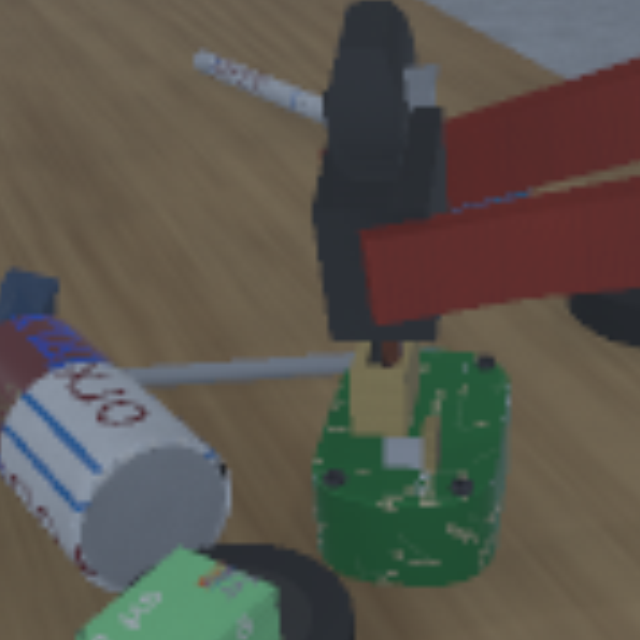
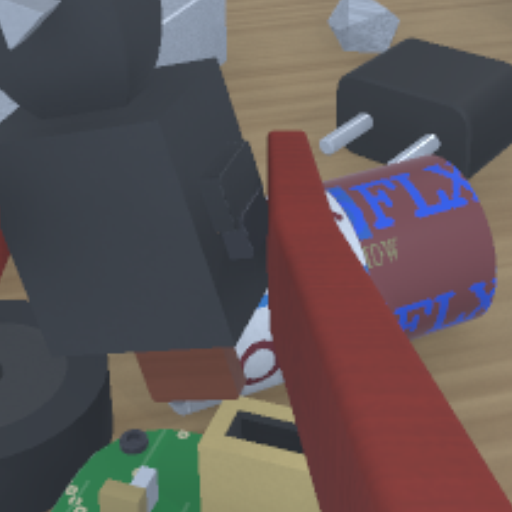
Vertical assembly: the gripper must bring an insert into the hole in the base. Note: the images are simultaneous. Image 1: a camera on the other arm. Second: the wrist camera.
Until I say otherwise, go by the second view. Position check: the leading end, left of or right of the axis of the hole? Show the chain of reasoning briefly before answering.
Leading end at [200, 393], hole at [283, 434]
Gap along the axis ≈ 7.3 mm
Pushed straight in, it lands at [202, 438]
Its miss has a component of 81.5 px left
Scale that way ≈ 7.6 px/mm
Offset = 81.5 / 7.6 = 10.7 mm
=> left
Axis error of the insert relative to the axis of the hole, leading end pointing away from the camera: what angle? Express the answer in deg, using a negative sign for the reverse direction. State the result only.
-6
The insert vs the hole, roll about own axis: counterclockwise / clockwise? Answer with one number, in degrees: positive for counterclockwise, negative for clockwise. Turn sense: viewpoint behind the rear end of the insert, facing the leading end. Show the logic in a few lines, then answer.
Across its leading end, its midline runs from [159, 395] to [241, 392]
Matched to the hole, that would run from [160, 394] to [241, 392]
So it's rolled about 1° counterclockwise
=> 1
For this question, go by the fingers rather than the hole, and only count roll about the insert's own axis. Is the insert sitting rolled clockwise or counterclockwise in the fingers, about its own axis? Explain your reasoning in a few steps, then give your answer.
Across its leading end, its midline runs from [159, 395] to [241, 392]
Square in the fingers, that would run from [155, 405] to [244, 381]
So it's rolled about 20° clockwise
=> clockwise
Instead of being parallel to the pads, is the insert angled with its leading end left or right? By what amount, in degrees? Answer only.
right, 17°
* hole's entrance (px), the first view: [384, 346]
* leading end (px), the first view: [396, 340]
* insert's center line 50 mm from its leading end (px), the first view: [374, 115]
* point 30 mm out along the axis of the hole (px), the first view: [378, 202]
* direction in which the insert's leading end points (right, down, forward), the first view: [0.15, 0.63, 0.76]
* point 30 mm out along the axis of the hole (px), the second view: [280, 239]
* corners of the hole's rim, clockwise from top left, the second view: [241, 414], [336, 436], [328, 456], [231, 433]
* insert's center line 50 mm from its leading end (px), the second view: [73, 38]
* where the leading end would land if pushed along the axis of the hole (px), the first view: [397, 374]
